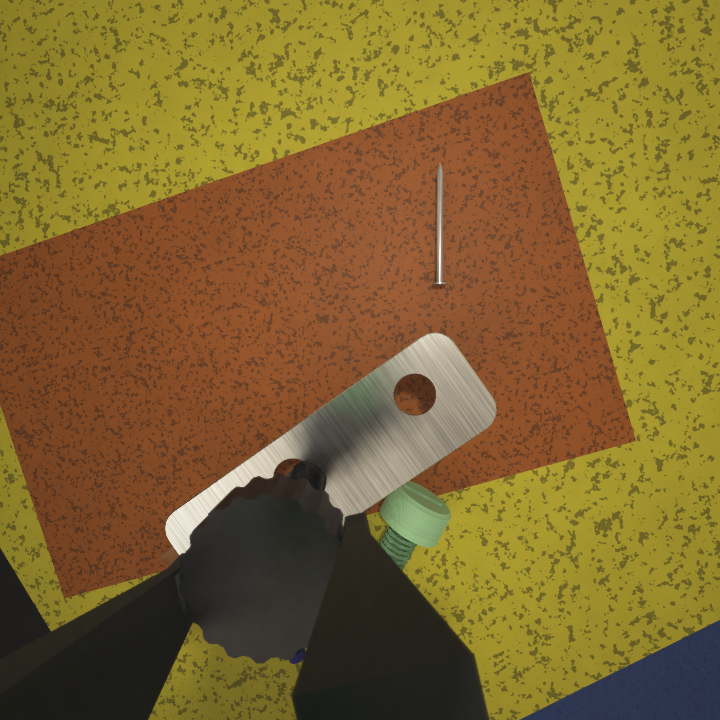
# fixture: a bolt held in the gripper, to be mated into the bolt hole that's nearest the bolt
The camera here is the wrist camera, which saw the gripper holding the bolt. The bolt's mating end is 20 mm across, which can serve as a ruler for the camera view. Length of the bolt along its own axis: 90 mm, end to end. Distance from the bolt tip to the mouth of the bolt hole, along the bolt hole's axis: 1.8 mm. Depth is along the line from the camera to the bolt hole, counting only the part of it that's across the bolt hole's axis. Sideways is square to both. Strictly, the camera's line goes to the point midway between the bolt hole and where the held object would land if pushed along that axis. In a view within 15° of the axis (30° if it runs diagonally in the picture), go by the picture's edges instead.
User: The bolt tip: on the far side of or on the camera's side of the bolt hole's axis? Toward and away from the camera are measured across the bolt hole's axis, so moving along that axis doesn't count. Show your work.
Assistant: Tip at (308, 478), bolt hole at (293, 478)
Gap along the axis ≈ 1.8 mm
Pushed straight in, it lands at (308, 477)
Its miss has a component of 9.1 px towards the camera
Scale that way ≈ 1.87 px/mm
Offset = 9.1 / 1.87 = 4.9 mm
Final answer: Camera's side
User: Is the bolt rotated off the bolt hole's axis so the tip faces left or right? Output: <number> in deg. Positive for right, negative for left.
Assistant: -1
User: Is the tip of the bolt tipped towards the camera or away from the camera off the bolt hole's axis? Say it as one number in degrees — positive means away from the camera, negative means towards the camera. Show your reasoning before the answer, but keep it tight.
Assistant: If it were straight, the bolt would be seen about 22° from end-on
It's seen about 19° from end-on
Its back end leans 22 - 19 = 3° towards the camera, so its tip points away from the camera
Final answer: +3
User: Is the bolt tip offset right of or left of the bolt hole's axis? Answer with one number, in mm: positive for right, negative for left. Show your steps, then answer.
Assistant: Tip at (308, 478), bolt hole at (293, 478)
Gap along the axis ≈ 1.8 mm
Pushed straight in, it lands at (308, 477)
Its miss has a component of 12.6 px right
Scale that way ≈ 1.92 px/mm
Offset = 12.6 / 1.92 = 6.6 mm
Final answer: +6.6
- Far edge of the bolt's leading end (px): (299, 493)
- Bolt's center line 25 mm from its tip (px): (300, 496)
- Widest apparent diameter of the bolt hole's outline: 41 px
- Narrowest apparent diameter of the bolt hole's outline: 40 px
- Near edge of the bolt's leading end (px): (317, 463)
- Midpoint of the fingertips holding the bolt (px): (277, 555)
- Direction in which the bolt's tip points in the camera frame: [0.01, 0.00, 1.00]
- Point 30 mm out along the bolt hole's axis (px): (277, 502)
